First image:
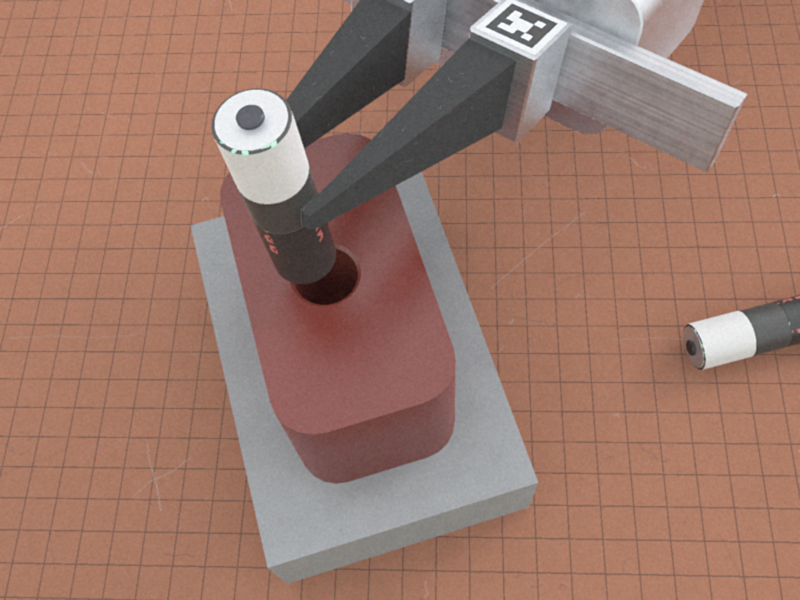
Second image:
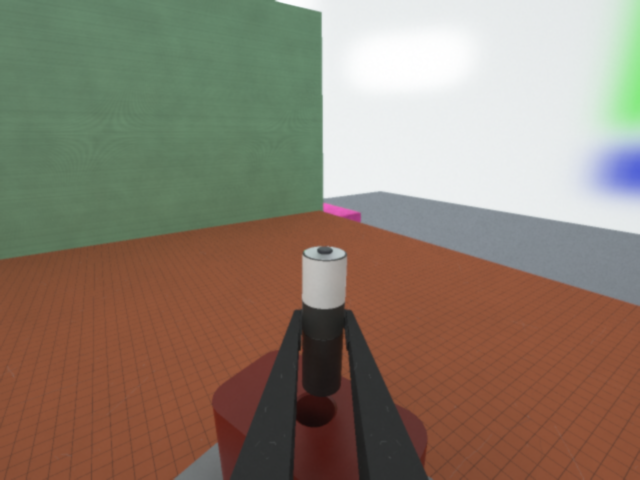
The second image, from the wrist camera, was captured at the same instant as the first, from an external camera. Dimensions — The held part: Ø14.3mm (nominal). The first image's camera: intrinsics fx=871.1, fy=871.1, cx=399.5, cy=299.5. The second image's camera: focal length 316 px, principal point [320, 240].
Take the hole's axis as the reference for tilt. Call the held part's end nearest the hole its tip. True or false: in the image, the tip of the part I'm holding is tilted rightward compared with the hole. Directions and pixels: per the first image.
True

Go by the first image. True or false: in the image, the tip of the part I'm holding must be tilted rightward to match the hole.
False

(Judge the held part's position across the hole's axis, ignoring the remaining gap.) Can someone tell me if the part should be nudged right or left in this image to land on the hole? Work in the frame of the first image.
It should be nudged right.
